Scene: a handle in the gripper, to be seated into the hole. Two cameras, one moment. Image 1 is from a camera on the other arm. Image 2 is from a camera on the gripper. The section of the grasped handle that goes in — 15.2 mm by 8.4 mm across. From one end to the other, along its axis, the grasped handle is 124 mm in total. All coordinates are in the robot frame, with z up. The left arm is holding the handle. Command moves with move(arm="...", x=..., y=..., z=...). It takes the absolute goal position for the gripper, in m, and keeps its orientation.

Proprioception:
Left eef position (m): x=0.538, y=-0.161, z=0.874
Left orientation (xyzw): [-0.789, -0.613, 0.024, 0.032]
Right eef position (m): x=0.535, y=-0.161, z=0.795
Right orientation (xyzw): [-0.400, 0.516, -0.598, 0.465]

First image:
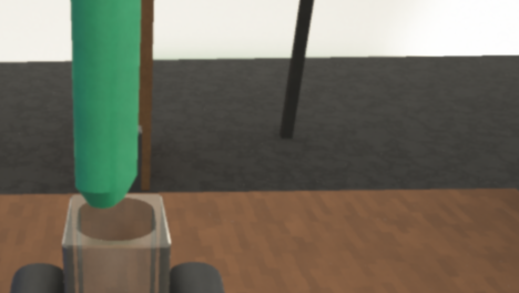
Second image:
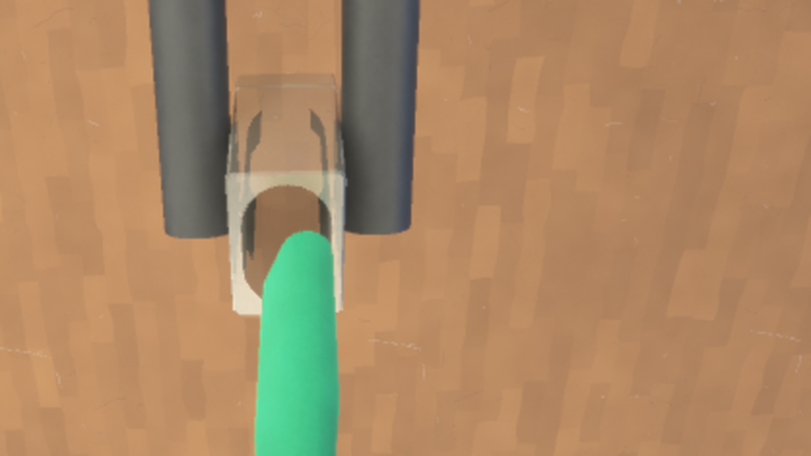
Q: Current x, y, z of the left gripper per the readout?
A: x=0.538, y=-0.161, z=0.874
